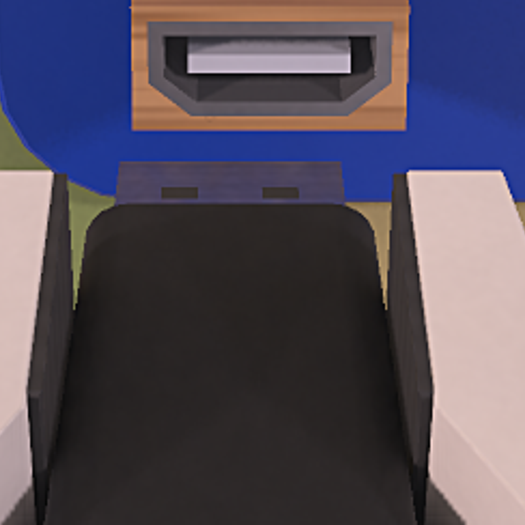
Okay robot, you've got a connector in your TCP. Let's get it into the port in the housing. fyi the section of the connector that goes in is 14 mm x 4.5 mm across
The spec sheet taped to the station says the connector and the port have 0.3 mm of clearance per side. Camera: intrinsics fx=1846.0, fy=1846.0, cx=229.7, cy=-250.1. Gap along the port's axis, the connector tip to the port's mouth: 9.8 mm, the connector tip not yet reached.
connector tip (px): (230, 191)
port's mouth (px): (269, 69)
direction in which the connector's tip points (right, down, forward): [0.00, -0.27, 0.96]
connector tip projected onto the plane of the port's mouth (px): (230, 116)

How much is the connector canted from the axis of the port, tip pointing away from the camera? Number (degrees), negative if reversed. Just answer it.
1

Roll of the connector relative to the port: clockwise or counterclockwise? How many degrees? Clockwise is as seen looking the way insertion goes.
0°

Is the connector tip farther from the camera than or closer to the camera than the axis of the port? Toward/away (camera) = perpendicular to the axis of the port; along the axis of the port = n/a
farther

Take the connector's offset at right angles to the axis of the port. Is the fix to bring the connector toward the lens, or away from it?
Toward the lens, 4 mm.
